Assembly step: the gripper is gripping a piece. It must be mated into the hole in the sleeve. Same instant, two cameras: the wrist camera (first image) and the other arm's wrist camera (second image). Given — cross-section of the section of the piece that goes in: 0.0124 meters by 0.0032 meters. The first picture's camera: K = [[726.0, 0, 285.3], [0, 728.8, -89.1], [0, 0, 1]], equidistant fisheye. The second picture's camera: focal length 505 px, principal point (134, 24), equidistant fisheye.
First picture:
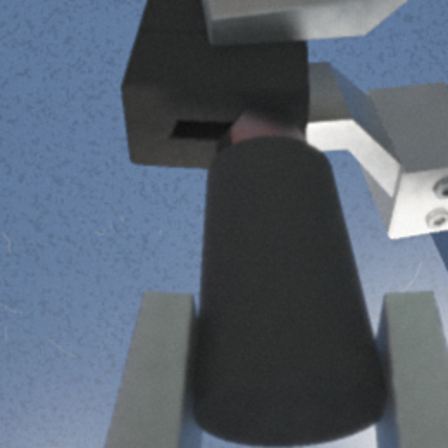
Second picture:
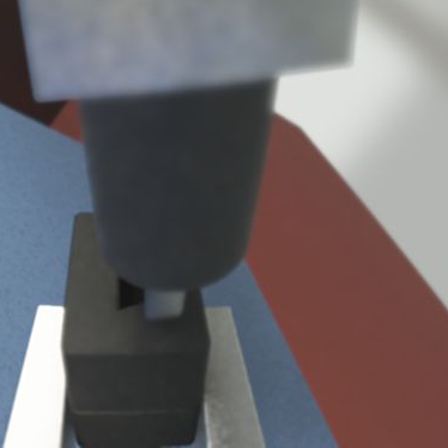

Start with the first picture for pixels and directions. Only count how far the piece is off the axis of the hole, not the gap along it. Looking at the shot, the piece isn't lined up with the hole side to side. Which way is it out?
Right

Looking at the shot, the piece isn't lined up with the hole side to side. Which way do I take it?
Left

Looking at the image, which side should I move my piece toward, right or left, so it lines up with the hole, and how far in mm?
Left, 6.5 mm

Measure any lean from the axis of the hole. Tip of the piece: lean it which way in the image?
Right

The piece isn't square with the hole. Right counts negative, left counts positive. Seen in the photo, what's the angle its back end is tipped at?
-5°

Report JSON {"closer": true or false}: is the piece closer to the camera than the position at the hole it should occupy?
{"closer": true}

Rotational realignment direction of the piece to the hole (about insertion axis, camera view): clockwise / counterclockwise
counterclockwise
